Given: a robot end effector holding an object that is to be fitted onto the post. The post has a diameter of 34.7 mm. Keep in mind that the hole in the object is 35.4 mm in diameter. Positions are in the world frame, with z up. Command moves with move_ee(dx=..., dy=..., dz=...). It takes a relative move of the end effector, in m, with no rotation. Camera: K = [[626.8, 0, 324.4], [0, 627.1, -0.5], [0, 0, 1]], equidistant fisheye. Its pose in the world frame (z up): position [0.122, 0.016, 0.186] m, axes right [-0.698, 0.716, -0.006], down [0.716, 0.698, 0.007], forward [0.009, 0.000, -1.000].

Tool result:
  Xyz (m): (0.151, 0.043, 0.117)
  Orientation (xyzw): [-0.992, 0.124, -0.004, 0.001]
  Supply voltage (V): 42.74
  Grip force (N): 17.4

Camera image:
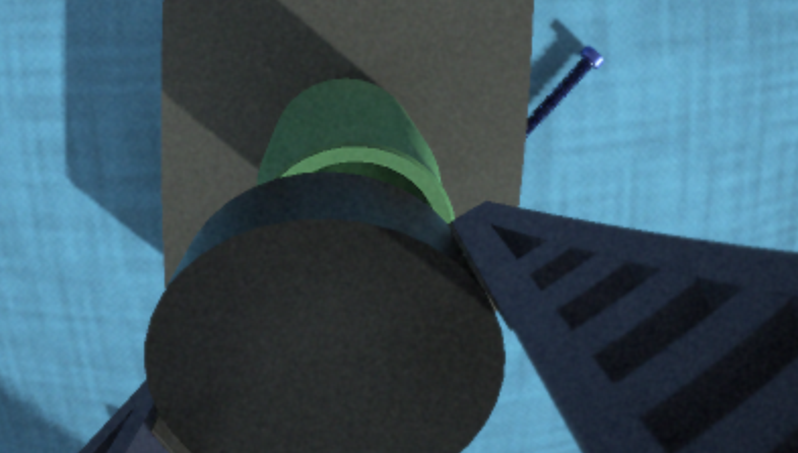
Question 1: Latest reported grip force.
17.4 N
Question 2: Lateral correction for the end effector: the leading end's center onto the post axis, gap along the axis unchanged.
move_ee(dx=-0.003, dy=0.004, dz=0.000)
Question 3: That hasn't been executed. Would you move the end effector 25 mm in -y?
move_ee(dx=0.000, dy=-0.025, dz=0.000)
